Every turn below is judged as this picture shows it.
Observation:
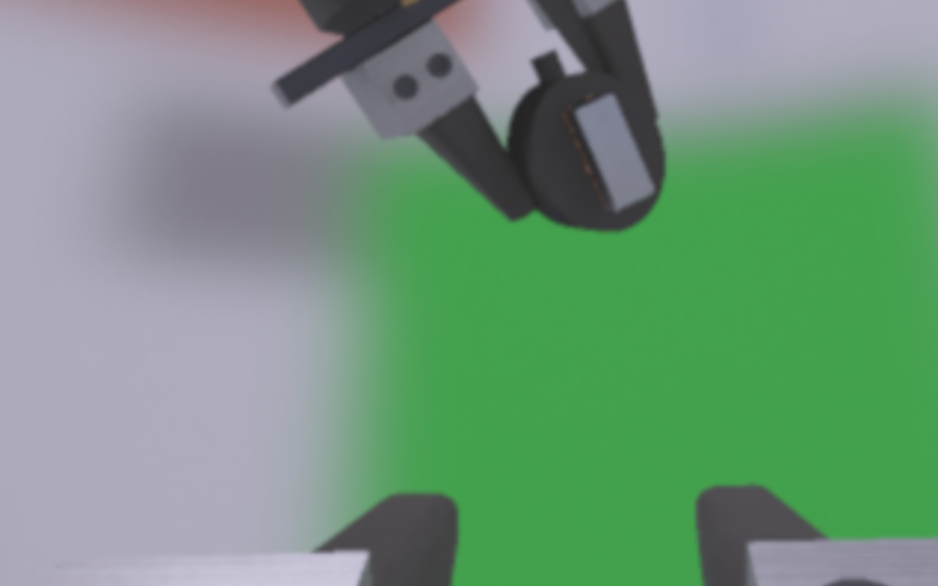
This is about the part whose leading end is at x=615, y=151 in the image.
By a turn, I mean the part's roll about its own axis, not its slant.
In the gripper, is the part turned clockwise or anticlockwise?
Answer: clockwise
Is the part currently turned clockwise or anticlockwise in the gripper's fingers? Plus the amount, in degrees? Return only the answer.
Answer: clockwise, 9°
